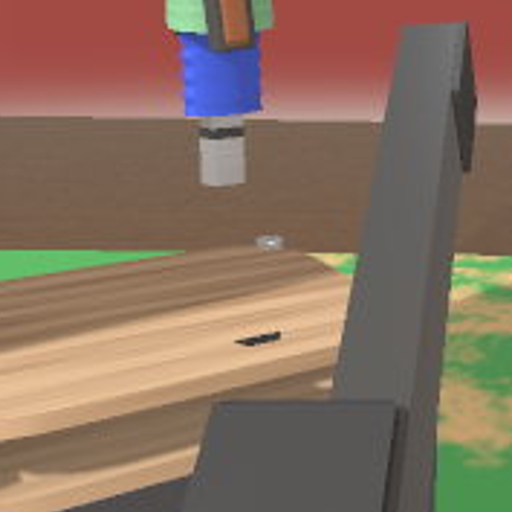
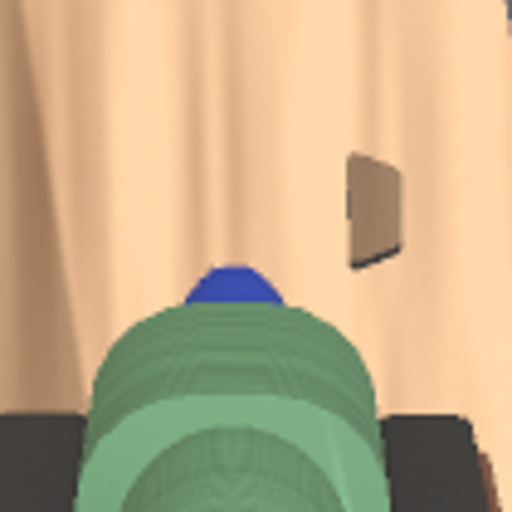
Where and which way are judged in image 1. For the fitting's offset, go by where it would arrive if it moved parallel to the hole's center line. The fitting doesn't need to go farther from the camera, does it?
No, it doesn't.
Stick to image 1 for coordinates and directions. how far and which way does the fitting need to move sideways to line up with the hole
5.5 mm right
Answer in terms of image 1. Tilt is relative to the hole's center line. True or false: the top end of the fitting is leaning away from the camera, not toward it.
False
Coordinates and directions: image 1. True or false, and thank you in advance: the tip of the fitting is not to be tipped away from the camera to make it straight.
True
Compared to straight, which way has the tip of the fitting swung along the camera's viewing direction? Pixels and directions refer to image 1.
Away from the camera
